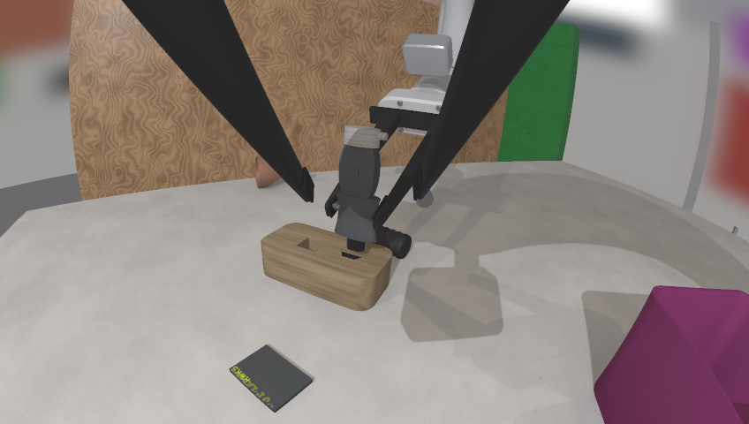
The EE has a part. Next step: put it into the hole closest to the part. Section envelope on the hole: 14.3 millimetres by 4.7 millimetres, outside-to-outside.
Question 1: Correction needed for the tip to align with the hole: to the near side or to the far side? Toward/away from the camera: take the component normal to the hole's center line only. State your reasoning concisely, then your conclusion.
Tip at (354, 249), hole at (349, 256)
Gap along the axis ≈ 6.6 mm
Pushed straight in, it lands at (353, 259)
Its miss has a component of 3.0 px to the near side
Scale that way ≈ 0.85 px/mm
Offset = 3.0 / 0.85 = 3.5 mm
So: far side
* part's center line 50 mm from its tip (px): (359, 166)
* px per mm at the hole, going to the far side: 0.8
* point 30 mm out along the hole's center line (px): (352, 210)
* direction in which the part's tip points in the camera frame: [-0.08, 0.92, 0.38]
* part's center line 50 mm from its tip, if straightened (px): (359, 166)
